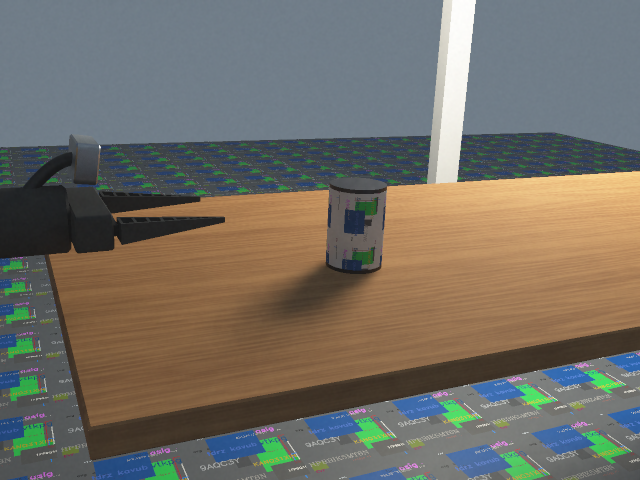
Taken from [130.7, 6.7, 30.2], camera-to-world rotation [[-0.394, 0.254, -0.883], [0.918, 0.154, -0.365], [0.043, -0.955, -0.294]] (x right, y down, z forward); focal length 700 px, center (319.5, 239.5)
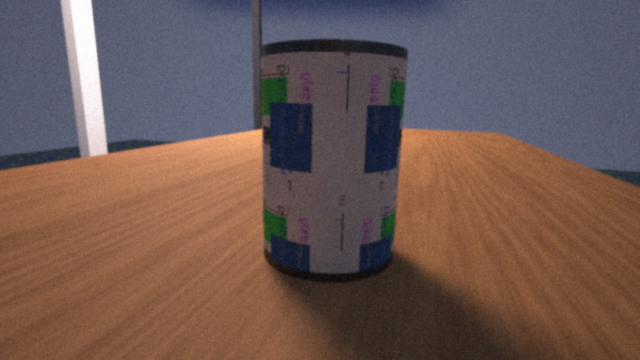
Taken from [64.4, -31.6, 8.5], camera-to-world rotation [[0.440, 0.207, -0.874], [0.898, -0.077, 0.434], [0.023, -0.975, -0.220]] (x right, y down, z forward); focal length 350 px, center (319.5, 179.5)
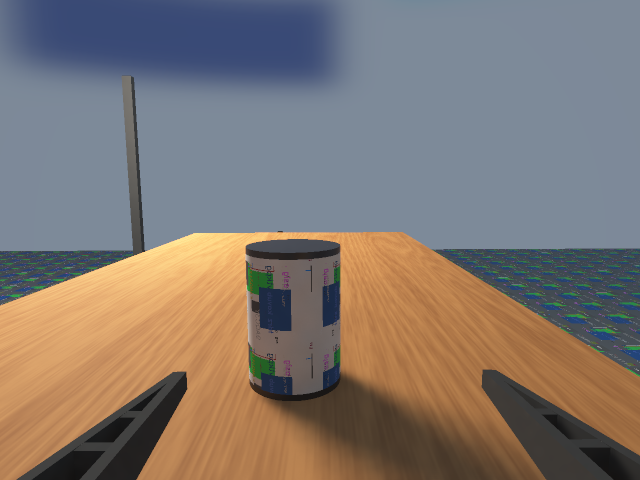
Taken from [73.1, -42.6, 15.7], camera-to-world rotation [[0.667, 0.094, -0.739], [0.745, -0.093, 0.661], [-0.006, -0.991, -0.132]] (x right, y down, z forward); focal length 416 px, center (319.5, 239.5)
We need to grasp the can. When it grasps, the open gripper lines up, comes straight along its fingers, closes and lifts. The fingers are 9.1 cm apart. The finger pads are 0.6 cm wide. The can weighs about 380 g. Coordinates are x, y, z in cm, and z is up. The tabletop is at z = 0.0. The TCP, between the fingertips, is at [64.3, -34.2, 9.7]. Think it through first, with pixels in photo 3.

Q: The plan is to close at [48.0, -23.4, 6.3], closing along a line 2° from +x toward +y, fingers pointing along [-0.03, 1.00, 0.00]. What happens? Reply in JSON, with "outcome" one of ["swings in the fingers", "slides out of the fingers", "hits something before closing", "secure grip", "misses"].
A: Open fingertips: [255, 295] and [329, 320]
Their height above the table: 6.3 cm
Way in: clear.
The fingers overlap it by 2.9 cm from their tips.
Width at the pads: 7.1 cm
Once gripped, the pads press on it about 15° from head-on.
Weight: about 380 g
Center of mass: [294, 313]
The pads can hold that.
Answer: {"outcome": "secure grip"}
